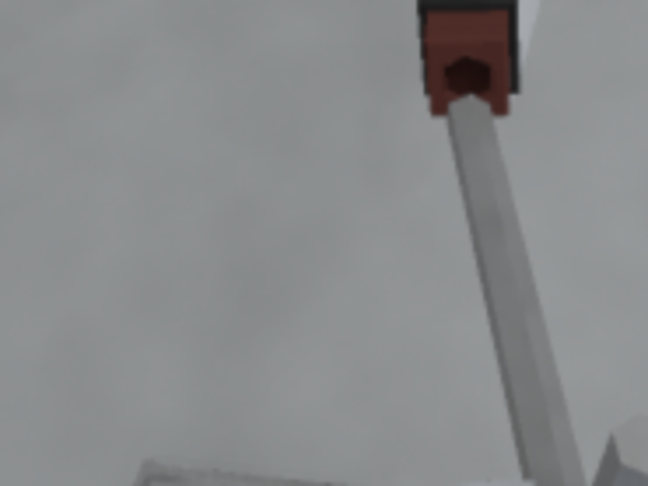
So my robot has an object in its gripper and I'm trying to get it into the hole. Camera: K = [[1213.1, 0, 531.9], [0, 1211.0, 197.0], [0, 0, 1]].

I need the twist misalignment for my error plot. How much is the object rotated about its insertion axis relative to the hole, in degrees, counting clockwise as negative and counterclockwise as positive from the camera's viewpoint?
-10°
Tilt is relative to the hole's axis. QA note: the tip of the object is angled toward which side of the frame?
Left
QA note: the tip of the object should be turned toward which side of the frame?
Right
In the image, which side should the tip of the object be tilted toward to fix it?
Right
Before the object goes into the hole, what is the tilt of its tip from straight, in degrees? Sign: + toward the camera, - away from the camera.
+8°
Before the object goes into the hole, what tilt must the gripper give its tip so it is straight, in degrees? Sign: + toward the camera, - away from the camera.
-8°
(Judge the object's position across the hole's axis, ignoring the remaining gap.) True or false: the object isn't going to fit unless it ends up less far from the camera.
True
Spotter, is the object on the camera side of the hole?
No
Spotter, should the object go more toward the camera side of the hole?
Yes
